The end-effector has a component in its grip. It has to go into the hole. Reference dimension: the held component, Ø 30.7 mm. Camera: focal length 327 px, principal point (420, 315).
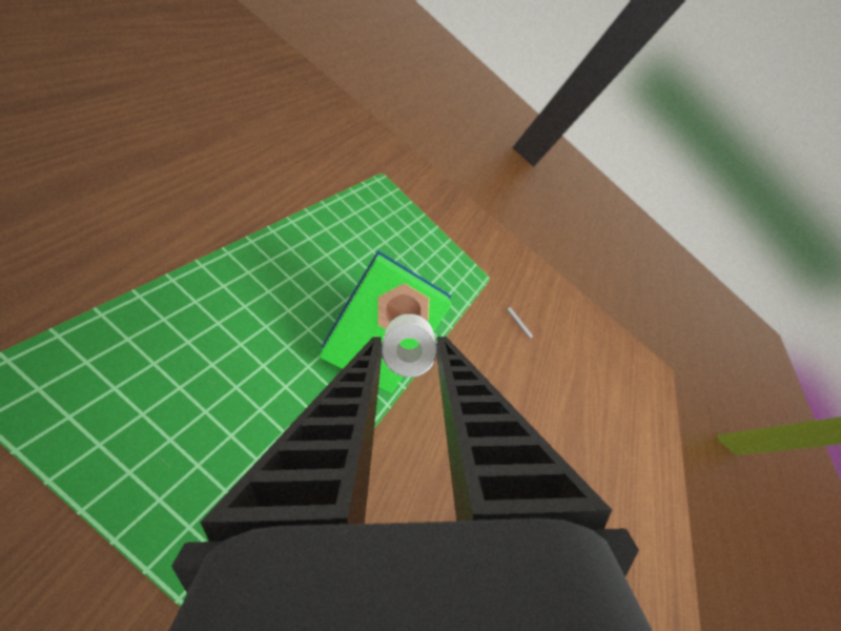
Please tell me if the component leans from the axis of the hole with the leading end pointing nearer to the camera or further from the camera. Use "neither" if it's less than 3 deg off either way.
Further
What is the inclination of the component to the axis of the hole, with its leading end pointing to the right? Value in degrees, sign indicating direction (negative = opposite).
1.2
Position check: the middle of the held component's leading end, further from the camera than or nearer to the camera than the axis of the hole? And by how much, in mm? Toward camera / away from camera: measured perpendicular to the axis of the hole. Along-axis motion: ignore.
7.7 mm nearer
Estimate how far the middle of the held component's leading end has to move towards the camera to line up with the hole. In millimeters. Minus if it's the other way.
-7.7
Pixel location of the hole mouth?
(403, 311)
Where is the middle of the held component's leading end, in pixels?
(409, 338)
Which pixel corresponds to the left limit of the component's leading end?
(384, 339)
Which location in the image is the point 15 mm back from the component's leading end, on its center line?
(409, 343)
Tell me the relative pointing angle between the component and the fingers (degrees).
16.8
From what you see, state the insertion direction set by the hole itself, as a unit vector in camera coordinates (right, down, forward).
[-0.06, -0.32, 0.95]
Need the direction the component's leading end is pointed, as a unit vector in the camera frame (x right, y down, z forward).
[-0.04, -0.16, 0.99]
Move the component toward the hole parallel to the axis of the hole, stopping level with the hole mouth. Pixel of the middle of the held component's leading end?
(406, 303)
